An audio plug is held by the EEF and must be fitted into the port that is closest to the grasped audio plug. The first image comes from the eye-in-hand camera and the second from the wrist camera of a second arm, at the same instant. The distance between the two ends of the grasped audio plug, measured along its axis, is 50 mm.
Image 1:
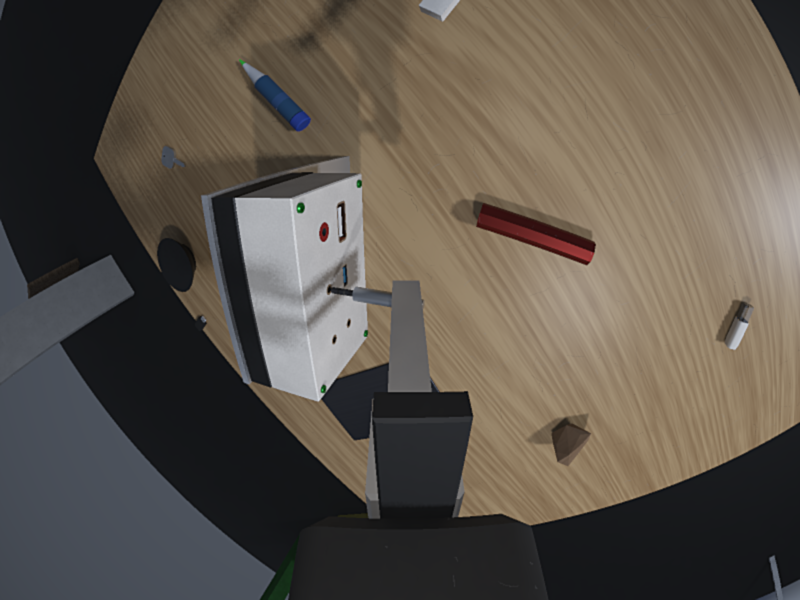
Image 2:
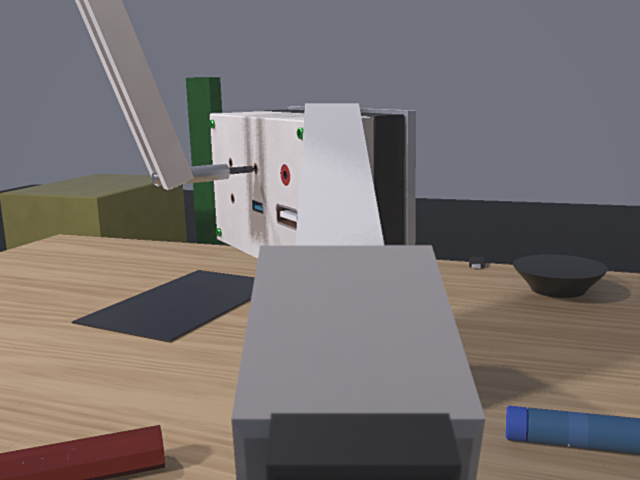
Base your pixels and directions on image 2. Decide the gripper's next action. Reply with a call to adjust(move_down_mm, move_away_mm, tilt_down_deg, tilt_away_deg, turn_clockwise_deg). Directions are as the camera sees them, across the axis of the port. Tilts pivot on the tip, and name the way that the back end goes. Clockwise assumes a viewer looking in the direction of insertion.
adjust(-0.1, 0.0, 0, 0, 0)
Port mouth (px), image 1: (329, 289)
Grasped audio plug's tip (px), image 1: (331, 290)
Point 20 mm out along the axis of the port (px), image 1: (363, 295)
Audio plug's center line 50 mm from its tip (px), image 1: (422, 304)
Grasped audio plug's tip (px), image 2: (252, 168)
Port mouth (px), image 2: (255, 168)
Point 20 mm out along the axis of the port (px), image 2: (218, 171)
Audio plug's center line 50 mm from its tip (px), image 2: (154, 178)
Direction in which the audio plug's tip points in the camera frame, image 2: [0.87, -0.14, 0.48]
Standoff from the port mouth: 1.6 mm
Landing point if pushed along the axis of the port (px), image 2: (255, 168)
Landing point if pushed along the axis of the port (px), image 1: (329, 289)

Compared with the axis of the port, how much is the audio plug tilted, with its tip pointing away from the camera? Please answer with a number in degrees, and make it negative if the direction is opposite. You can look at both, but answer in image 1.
0
